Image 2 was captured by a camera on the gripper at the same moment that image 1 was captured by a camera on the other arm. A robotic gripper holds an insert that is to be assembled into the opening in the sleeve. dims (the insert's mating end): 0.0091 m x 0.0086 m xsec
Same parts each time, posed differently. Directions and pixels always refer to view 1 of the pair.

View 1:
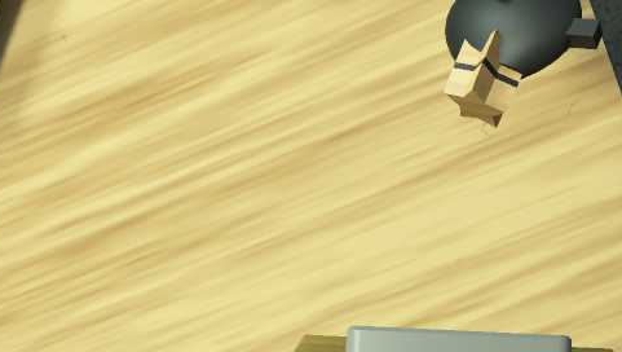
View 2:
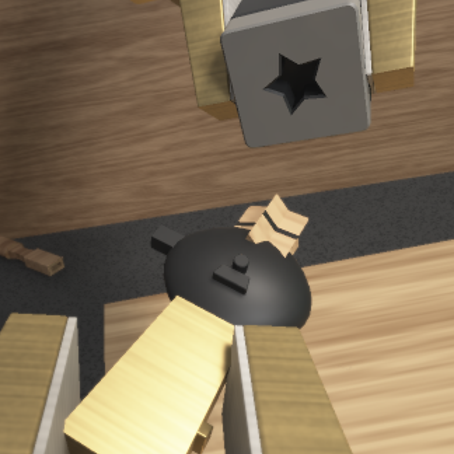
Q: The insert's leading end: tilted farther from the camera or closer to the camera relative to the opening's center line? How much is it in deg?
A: Closer, 4°
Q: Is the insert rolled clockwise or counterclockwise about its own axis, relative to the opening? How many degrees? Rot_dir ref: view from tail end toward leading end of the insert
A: Clockwise, 26°
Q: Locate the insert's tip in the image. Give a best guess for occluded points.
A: (475, 108)

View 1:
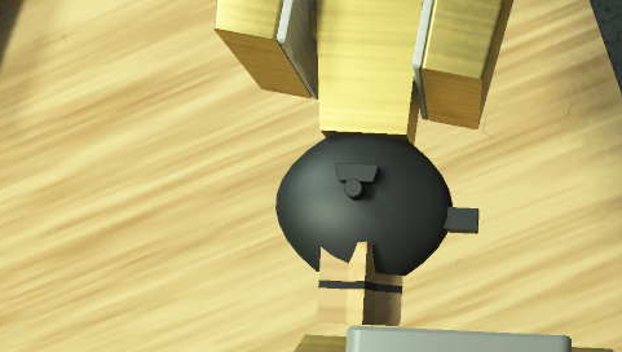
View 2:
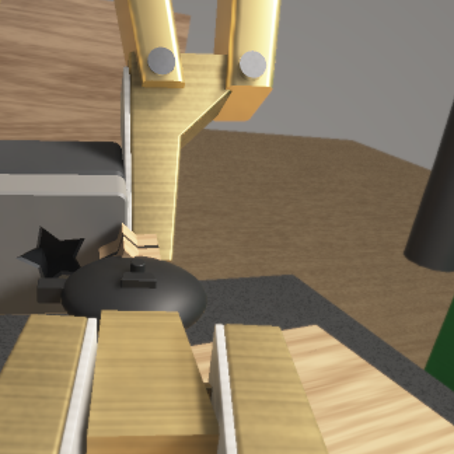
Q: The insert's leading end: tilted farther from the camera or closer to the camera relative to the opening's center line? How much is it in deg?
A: 0°
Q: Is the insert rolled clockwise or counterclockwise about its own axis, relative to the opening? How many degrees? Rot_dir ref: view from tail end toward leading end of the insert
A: Clockwise, 2°
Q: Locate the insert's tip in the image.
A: (358, 324)
